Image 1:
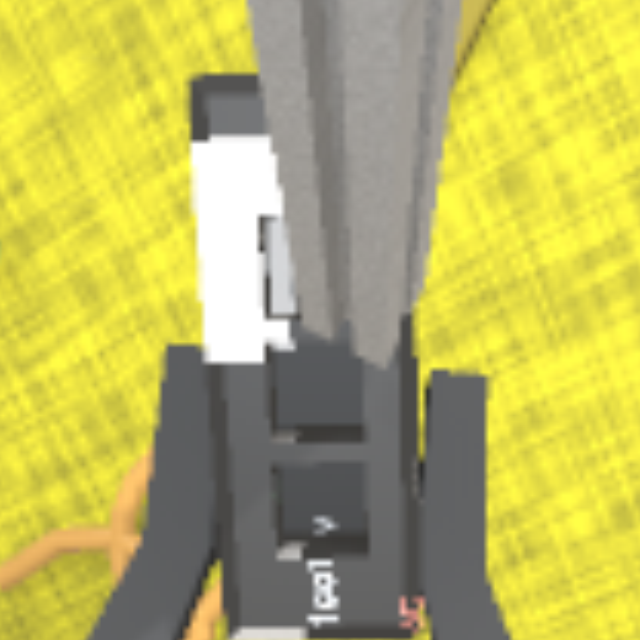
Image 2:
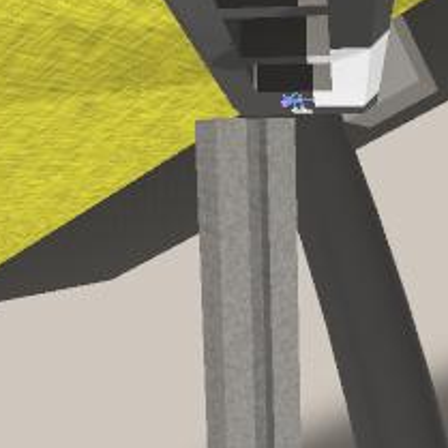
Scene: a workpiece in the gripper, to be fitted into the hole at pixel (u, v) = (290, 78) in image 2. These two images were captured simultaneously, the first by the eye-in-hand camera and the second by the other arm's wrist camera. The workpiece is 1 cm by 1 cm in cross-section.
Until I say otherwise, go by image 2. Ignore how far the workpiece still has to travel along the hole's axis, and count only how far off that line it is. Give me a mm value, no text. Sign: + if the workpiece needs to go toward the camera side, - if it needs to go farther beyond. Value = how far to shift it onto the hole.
-3.0

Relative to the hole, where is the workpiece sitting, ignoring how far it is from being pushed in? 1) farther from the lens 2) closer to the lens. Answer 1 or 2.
2

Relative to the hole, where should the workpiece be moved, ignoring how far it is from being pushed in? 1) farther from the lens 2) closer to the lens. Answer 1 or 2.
1

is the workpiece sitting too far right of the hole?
no

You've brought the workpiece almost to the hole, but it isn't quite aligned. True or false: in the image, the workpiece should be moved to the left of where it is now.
False

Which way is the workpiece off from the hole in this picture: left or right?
left

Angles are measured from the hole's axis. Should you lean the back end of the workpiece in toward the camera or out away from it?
toward

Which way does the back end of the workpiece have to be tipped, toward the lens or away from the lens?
Toward the lens

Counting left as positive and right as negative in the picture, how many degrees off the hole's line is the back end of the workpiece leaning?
-2°

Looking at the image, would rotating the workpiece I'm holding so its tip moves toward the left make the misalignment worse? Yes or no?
Yes

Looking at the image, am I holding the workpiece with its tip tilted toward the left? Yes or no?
Yes
